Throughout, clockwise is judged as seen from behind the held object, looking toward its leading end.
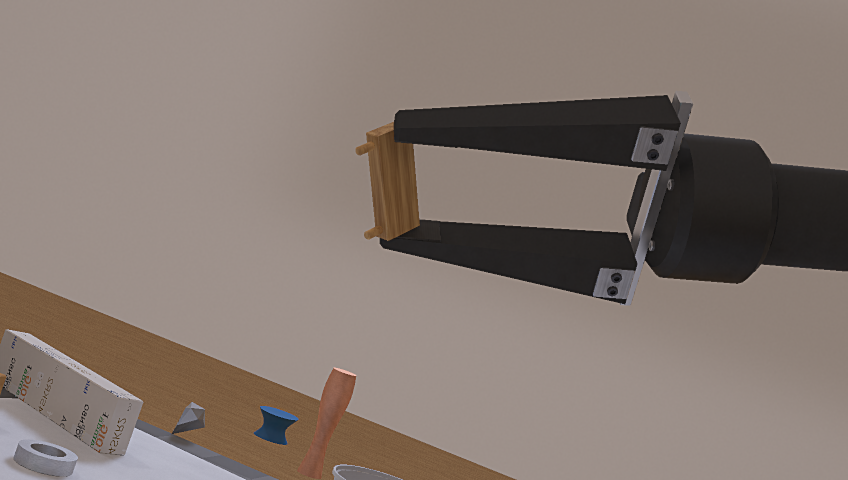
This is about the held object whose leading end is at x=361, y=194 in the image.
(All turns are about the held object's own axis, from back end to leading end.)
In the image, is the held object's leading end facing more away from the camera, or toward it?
Toward

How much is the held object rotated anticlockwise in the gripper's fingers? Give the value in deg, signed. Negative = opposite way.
-16

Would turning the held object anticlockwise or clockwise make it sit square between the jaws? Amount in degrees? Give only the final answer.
16° anticlockwise
